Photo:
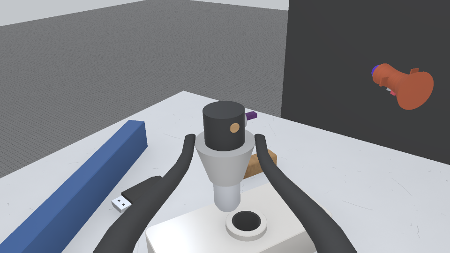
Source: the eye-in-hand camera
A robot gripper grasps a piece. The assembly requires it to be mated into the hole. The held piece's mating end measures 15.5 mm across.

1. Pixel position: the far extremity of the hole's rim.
(246, 211)
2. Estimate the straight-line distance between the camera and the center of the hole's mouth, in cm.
22.0 cm
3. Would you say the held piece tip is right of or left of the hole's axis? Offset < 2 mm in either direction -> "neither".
left
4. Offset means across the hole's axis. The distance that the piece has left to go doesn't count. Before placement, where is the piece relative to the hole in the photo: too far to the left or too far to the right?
It's too far to the left.
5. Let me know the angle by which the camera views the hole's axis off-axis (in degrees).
47
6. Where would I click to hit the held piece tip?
(227, 205)
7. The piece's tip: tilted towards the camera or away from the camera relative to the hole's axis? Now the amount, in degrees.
0°
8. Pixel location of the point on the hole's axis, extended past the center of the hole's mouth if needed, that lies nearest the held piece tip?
(246, 209)
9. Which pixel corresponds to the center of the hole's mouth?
(246, 220)
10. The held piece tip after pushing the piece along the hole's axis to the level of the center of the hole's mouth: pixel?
(227, 216)
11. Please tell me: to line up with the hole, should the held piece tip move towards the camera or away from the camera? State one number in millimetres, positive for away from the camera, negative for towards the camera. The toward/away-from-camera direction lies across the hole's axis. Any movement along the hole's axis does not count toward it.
-3.7
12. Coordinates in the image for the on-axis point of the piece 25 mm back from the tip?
(226, 170)
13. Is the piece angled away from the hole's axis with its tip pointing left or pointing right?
right
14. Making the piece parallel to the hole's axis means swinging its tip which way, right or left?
left
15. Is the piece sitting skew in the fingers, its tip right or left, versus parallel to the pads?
right
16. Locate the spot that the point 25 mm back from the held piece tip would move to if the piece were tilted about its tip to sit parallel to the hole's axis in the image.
(227, 170)
